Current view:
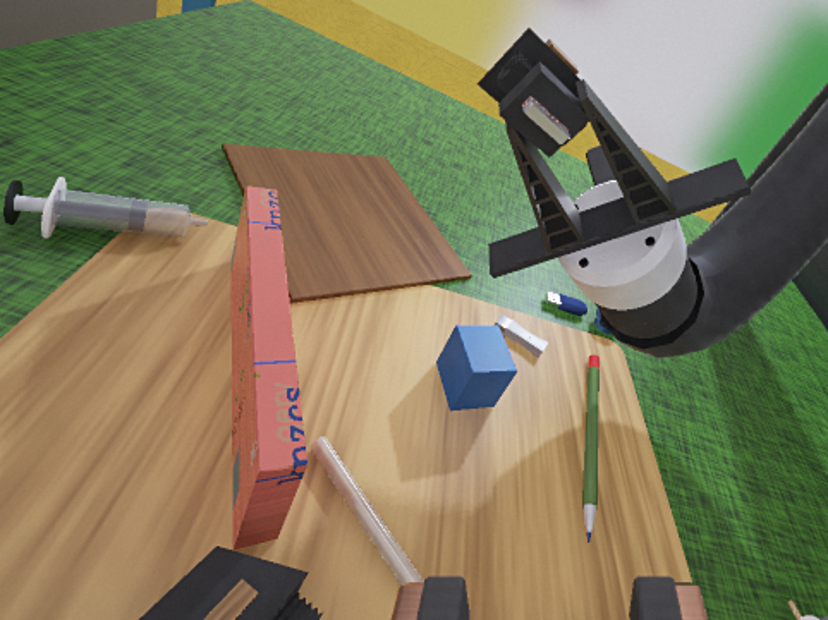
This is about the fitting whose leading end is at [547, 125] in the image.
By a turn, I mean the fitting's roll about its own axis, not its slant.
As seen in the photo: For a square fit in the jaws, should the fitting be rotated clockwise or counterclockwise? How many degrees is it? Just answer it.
21° clockwise
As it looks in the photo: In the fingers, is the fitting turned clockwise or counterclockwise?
counterclockwise
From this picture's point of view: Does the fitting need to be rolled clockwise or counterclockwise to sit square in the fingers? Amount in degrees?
21° clockwise
